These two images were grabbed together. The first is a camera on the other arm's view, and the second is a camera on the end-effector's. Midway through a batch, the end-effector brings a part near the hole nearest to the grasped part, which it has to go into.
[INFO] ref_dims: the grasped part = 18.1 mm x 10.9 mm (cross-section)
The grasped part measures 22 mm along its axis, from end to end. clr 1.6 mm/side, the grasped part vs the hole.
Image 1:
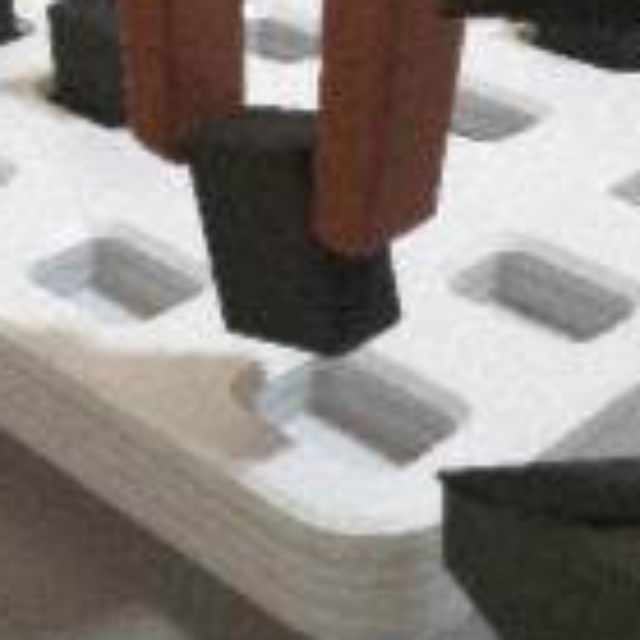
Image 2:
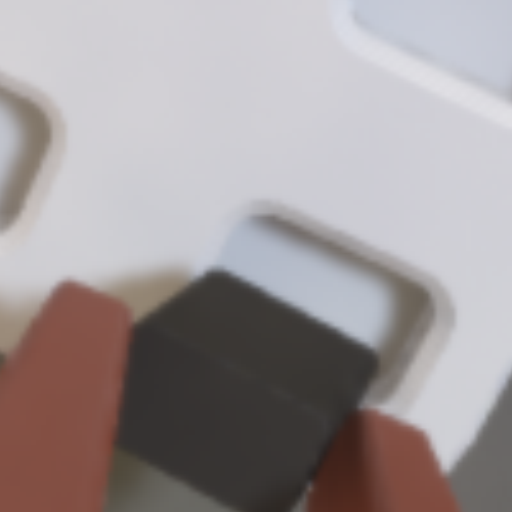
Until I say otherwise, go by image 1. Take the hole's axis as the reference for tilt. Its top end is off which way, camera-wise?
Away from the camera.
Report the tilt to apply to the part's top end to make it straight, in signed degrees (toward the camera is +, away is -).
+10°
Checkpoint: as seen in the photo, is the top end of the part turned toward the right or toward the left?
left
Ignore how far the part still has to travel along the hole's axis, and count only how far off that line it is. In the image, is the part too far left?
Yes
